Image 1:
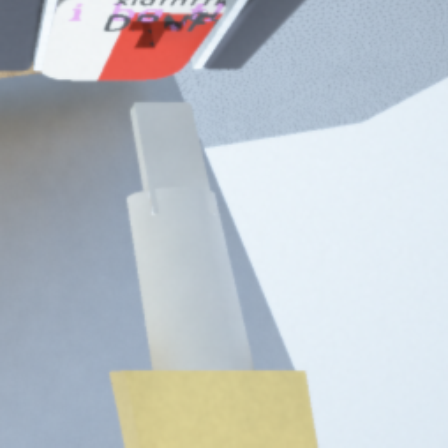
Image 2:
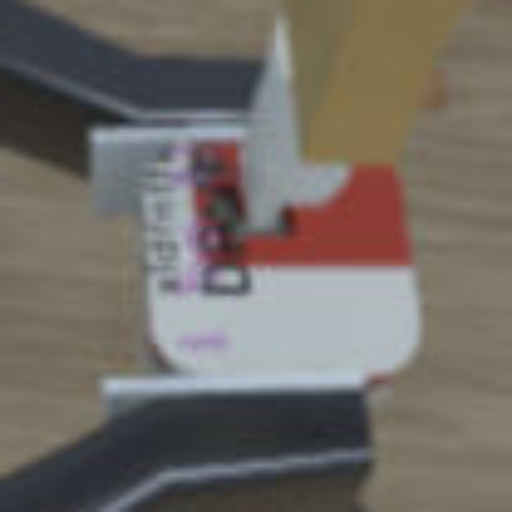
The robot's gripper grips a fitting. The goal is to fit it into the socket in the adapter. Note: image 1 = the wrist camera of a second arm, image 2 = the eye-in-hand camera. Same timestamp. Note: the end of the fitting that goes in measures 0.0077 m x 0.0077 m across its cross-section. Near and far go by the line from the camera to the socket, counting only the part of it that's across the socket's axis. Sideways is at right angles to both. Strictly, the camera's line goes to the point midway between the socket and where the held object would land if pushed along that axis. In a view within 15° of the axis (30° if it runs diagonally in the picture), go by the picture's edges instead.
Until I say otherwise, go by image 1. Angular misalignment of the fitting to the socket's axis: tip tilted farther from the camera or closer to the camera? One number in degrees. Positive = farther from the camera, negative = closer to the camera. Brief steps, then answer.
If it were straight, the fitting would be seen about 68° from end-on
It's seen about 68° from end-on
Its back end leans 68 - 68 = 0°
Answer: 0
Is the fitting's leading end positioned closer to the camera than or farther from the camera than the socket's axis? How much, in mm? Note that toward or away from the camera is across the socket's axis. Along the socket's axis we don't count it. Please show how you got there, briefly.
Image 1: tip at [154, 112], socket at [151, 35]
Image 2: tip at [284, 190], socket at [255, 219]
Let g be the gap along the axis, d the offset away from image 1's camera, and s the offset to the right in image 1
s ≈ -1.7 mm
In image 1 it looks 10.9 mm out along the axis: 0.88 g + 0.48 d = 10.9
In image 2 it looks 1.7 mm across the axis (right is positive): 0.74 d - 0.67 s = 1.7
Solving: g = 12.0 mm, d = 0.8 mm
Answer: 0.8 mm farther
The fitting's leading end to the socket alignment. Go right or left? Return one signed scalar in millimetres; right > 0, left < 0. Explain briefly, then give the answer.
Tip at [154, 112], socket at [151, 35]
Gap along the axis ≈ 12.0 mm
Pushed straight in, it lands at [140, 39]
Its miss has a component of 11.8 px left
Scale that way ≈ 6.92 px/mm
Offset = 11.8 / 6.92 = 1.7 mm
Answer: 1.7
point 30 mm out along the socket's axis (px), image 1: [193, 243]
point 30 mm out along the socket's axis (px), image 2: [293, 100]
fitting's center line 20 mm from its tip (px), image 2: [313, 106]
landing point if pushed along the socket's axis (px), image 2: [269, 232]
